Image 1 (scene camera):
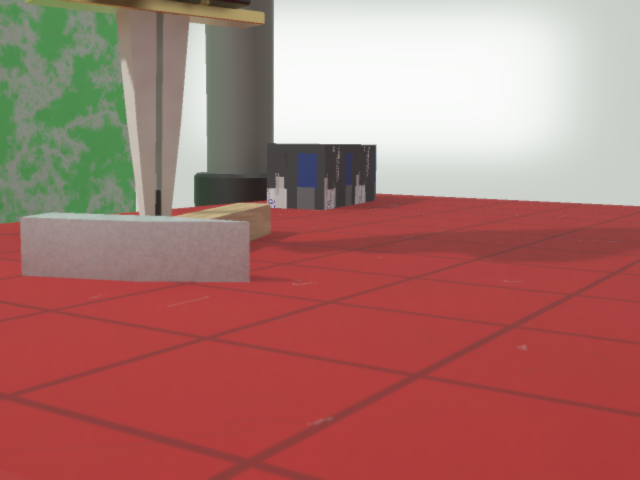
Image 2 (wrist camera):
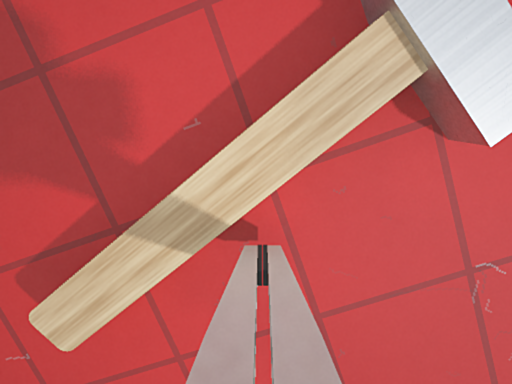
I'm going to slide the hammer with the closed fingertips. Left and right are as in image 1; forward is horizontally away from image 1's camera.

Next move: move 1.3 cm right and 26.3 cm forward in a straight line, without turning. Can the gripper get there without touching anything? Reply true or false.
true
